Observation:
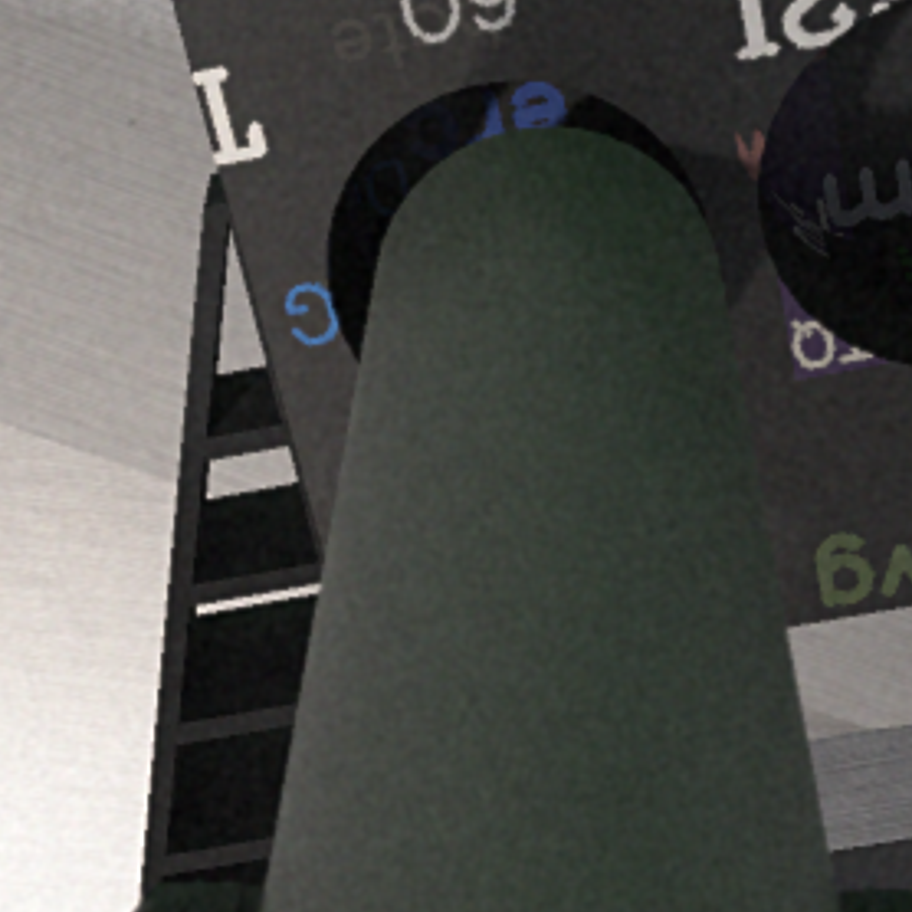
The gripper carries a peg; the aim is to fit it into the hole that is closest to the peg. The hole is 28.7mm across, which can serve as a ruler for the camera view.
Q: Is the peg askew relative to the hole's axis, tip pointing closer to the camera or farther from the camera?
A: farther
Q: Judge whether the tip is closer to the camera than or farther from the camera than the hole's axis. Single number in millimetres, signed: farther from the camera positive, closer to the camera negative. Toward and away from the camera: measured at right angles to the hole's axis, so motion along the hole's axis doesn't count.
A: 1.3
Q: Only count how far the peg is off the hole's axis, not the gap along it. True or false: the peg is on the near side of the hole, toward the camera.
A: False
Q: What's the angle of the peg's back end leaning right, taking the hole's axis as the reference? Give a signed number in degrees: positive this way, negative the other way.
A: 0
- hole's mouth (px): [519, 269]
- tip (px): [548, 295]
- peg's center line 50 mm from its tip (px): [549, 584]
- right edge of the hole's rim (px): [711, 274]
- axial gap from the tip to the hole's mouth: 1.8 mm
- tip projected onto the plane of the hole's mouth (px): [548, 286]
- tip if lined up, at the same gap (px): [518, 277]
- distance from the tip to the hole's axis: 2.6 mm
